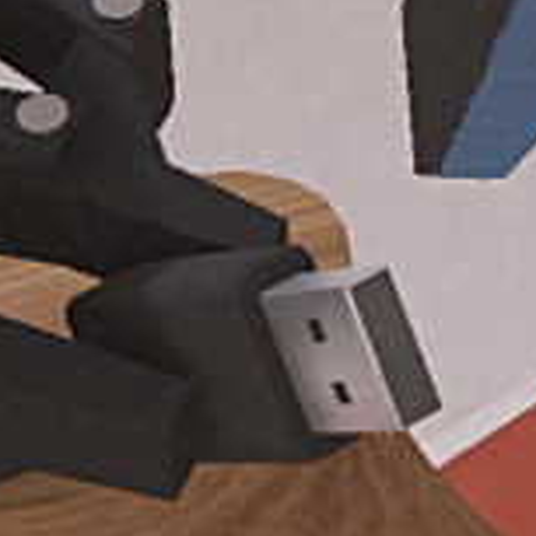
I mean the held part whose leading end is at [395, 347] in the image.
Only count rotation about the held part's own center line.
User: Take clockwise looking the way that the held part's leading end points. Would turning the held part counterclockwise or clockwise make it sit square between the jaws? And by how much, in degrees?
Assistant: Clockwise, 25°
